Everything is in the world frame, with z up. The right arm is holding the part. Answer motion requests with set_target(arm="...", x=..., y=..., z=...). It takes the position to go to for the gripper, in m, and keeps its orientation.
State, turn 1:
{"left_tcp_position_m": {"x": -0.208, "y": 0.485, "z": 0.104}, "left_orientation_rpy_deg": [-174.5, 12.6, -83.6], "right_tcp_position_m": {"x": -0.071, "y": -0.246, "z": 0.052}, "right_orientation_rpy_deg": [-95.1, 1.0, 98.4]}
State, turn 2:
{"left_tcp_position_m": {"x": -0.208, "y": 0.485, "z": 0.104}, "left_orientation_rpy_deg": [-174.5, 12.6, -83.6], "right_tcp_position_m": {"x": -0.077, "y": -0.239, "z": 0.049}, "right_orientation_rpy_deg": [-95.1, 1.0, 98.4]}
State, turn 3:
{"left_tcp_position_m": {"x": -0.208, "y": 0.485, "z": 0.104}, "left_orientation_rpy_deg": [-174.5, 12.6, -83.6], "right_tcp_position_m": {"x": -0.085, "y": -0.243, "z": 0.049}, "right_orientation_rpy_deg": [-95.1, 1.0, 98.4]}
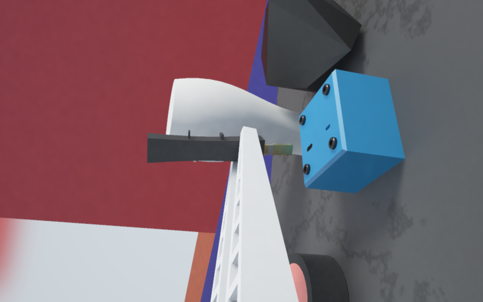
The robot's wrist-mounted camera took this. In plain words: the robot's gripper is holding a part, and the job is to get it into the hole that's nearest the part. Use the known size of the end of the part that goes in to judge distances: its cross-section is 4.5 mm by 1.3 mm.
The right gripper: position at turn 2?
{"x": -0.077, "y": -0.239, "z": 0.049}
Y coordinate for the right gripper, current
-0.243
